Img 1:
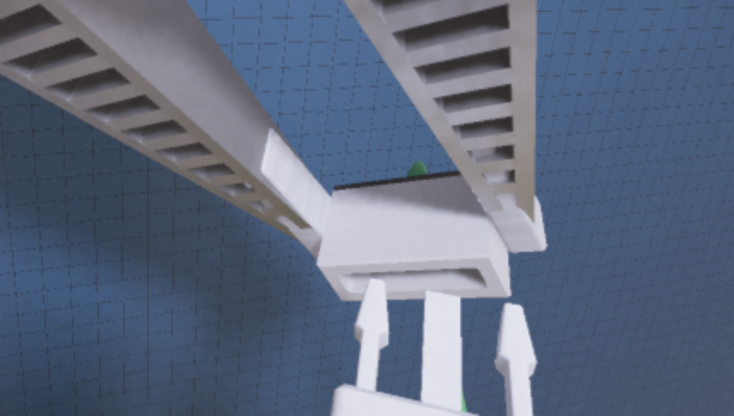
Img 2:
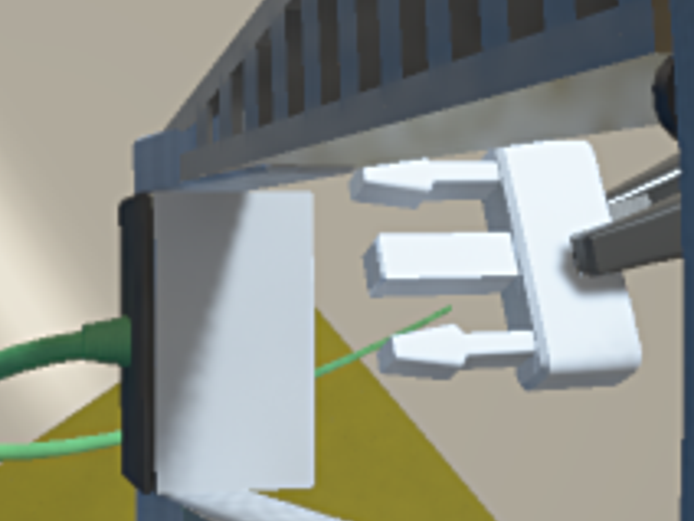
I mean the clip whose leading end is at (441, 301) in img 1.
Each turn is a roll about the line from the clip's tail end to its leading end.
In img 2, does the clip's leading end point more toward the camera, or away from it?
toward
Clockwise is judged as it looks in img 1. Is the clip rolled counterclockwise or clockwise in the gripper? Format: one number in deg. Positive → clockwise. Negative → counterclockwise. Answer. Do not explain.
+27
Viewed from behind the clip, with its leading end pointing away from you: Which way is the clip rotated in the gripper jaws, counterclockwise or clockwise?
clockwise
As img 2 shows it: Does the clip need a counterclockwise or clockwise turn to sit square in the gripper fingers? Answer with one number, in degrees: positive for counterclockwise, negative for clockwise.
-27
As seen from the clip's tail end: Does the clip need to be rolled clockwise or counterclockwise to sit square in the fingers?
counterclockwise
